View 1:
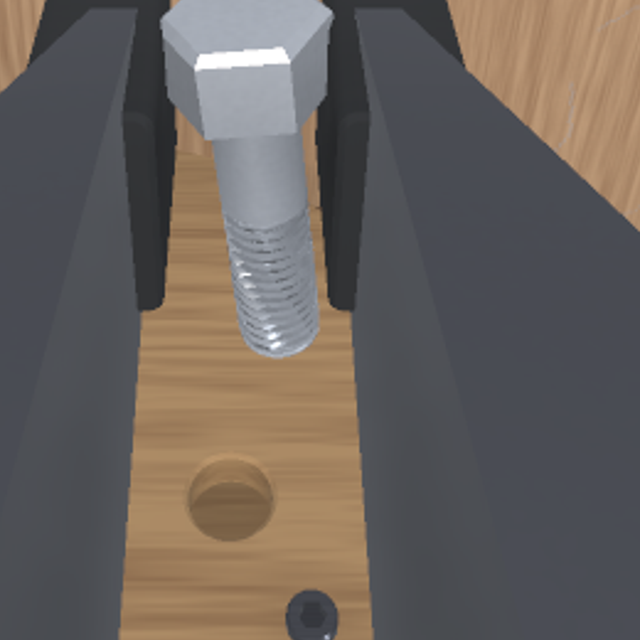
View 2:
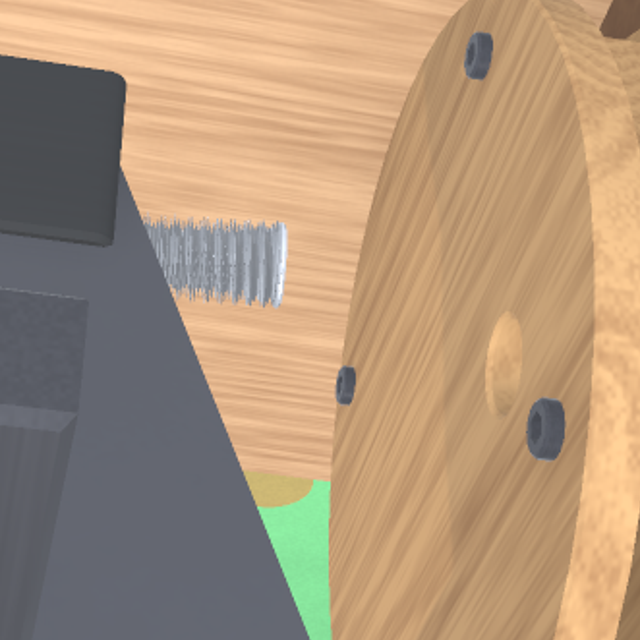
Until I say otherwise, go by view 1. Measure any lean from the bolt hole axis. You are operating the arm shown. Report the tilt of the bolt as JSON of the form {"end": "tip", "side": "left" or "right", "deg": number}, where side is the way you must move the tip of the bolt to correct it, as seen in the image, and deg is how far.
{"end": "tip", "side": "left", "deg": 6}
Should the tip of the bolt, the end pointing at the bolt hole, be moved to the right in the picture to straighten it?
No
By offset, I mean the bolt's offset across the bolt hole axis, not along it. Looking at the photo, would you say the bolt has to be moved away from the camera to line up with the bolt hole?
No
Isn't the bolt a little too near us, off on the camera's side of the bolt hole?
No
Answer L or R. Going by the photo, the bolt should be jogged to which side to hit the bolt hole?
L
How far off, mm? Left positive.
-4.9 mm
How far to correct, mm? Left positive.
4.9 mm
